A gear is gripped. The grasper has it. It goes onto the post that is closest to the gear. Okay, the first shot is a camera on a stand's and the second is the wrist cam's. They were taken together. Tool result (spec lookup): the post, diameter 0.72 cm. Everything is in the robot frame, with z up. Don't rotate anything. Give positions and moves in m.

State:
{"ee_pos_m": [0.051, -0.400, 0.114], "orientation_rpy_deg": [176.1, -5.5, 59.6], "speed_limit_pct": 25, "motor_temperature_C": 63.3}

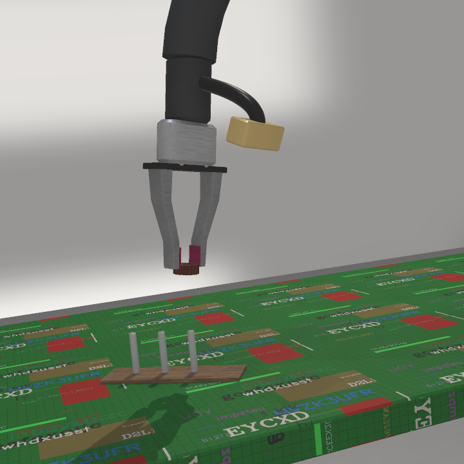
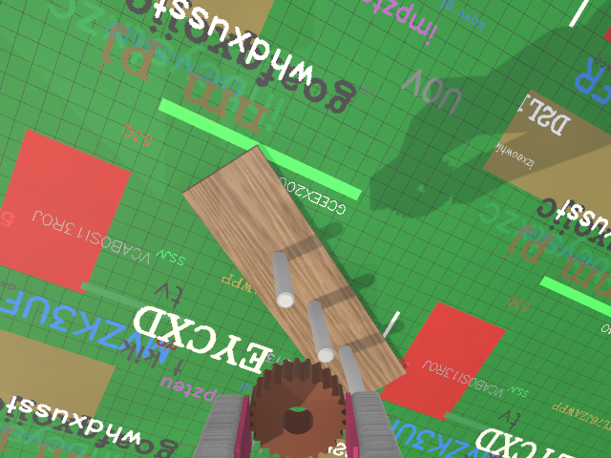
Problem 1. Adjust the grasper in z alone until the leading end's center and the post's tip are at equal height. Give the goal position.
[0.051, -0.400, 0.055]

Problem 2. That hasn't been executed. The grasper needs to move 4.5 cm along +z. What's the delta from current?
[0.000, 0.000, 0.045]
